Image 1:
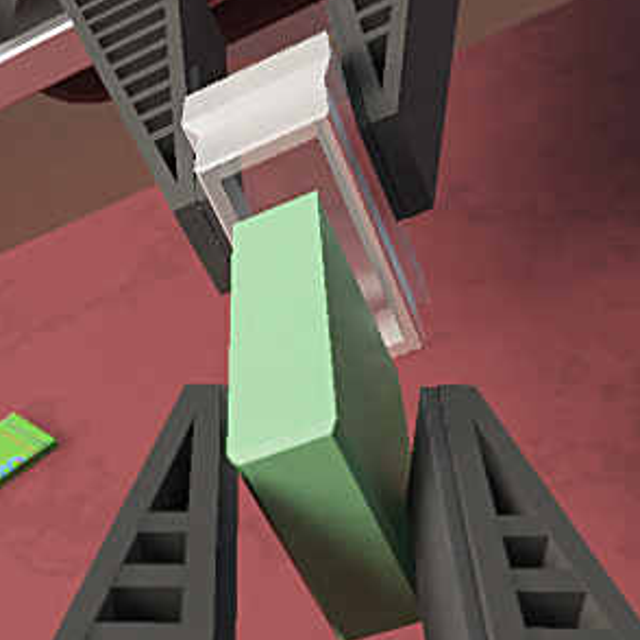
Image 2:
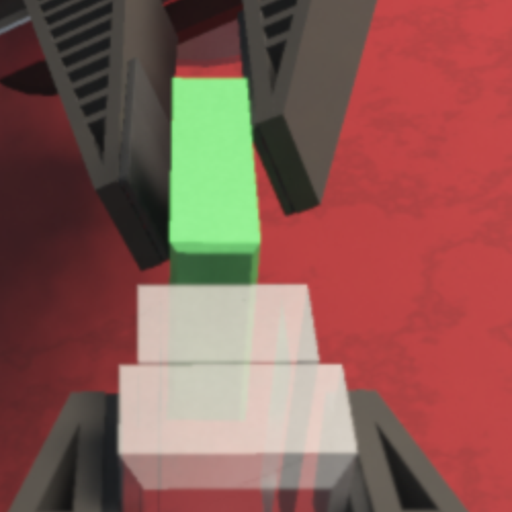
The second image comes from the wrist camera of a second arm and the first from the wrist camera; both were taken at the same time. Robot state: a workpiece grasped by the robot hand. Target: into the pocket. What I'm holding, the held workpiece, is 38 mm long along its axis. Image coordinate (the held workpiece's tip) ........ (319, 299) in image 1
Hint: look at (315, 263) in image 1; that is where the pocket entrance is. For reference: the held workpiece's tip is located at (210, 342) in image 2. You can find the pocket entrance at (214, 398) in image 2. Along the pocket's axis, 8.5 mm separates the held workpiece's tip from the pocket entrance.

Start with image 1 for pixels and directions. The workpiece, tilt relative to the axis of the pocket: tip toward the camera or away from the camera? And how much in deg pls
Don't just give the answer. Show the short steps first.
Tip at (319, 299)
30 mm back along its center line: (334, 485)
If it were straight, that would be at (334, 461)
The difference has a component of 24.9 px away from the camera
At about 9.38 px/mm, that's 24.9 / 9.38 = 2.7 mm
Its tail end leans asin(2.7 / 30) = 5° that way, so its tip points toward the camera
Final answer: toward, 5 degrees

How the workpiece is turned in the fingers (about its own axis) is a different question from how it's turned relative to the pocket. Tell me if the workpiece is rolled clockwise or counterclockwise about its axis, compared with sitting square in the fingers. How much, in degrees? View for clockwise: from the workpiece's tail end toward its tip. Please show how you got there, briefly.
Across its tip, its midline runs from (286, 311) to (352, 286)
Square in the fingers, that would run from (283, 299) to (355, 299)
So it's rolled about 25° counterclockwise
Final answer: counterclockwise, 25 degrees
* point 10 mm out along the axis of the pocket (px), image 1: (319, 305)
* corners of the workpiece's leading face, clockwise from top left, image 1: (242, 225), (311, 196), (389, 367), (326, 389)
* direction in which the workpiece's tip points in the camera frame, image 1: [0.03, -0.66, 0.75]
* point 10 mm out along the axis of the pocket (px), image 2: (210, 331)
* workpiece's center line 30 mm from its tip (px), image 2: (206, 194)
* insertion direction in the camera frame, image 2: [0.00, 0.75, -0.67]
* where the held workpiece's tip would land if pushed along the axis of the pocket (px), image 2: (214, 399)
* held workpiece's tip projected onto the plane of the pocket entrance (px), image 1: (316, 264)

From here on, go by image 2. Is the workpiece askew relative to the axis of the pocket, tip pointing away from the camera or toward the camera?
toward

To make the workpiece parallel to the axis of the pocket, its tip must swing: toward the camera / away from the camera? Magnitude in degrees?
away, 5 degrees
